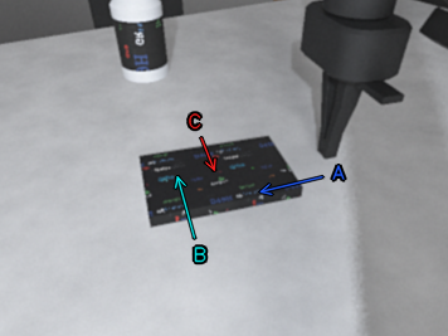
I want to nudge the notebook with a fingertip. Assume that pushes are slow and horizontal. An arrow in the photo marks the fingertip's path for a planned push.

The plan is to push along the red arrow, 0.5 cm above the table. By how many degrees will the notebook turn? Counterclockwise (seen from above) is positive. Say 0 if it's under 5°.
0
